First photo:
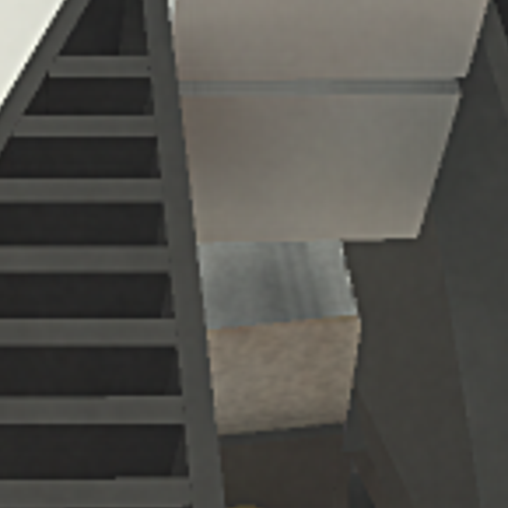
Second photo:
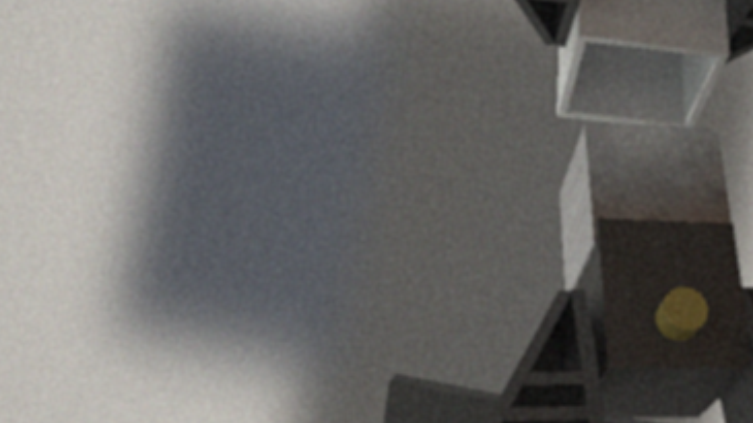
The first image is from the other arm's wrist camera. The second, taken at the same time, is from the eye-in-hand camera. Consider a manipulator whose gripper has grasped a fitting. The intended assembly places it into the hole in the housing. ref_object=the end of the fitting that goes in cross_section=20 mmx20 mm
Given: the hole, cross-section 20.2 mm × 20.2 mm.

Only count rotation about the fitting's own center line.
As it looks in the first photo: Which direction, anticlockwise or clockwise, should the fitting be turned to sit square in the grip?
Clockwise
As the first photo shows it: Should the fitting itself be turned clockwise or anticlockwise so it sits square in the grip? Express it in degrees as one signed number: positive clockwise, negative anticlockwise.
5.1
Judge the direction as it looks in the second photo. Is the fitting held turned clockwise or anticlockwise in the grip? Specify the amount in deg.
5.1° clockwise
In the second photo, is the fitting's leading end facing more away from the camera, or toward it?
Away
